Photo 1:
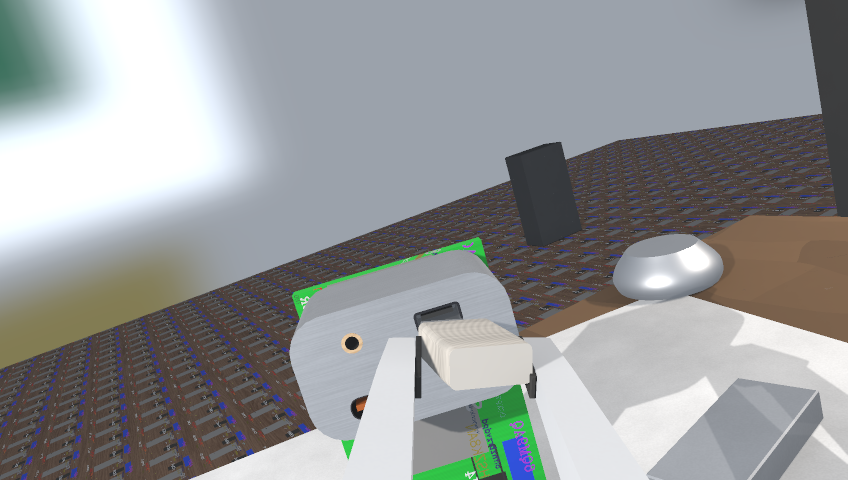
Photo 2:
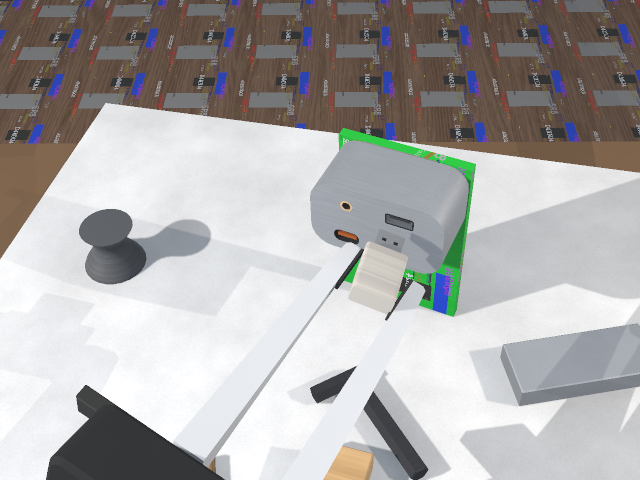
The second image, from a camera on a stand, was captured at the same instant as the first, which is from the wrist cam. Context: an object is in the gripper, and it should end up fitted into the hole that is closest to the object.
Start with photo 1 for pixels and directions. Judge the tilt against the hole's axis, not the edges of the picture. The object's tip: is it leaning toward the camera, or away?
away
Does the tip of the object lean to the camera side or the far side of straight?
It leans to the far side, by 3°.
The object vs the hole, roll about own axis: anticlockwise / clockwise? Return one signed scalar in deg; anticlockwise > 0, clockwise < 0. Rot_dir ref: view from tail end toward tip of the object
-16
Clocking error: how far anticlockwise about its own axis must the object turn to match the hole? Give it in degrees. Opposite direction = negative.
+16
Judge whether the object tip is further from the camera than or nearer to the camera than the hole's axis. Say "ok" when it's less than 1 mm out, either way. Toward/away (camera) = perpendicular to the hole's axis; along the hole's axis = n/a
ok
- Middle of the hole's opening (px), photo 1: (438,317)
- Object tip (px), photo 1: (441,327)
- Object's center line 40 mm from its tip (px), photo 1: (491,366)
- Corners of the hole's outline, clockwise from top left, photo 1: (415,315), (456,303), (460,318), (420,331)
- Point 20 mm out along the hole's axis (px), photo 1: (446,340)
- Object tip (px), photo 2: (391,236)
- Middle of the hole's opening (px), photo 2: (399,222)
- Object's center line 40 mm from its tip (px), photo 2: (371,300)
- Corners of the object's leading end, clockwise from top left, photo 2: (379,228), (405,238), (402,244), (376,234)
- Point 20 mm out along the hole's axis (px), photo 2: (382,251)
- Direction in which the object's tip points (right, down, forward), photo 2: [0.26, -0.65, 0.71]
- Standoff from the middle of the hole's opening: 10 mm
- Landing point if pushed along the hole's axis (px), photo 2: (399,222)
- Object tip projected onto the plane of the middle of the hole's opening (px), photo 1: (438,317)
